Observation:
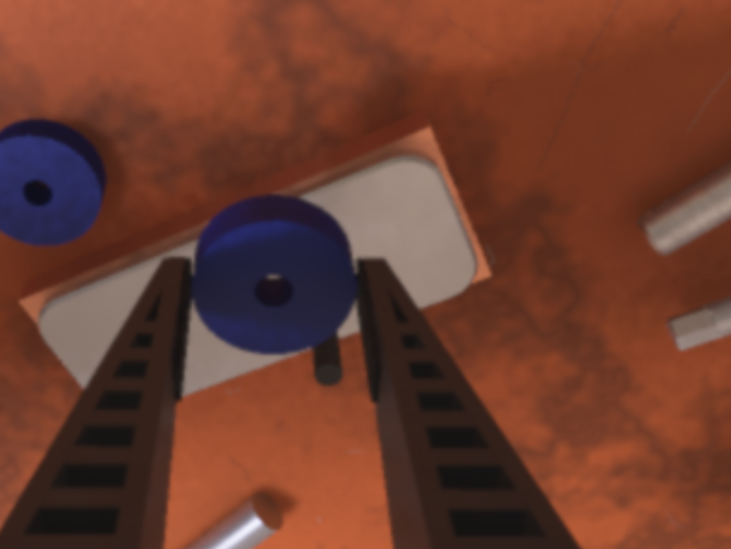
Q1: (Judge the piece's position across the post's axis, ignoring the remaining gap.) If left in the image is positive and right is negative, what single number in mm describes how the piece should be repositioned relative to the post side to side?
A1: -9.7 mm
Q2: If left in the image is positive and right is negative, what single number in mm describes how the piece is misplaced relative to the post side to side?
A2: +9.7 mm
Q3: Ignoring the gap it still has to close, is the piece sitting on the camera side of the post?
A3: Yes
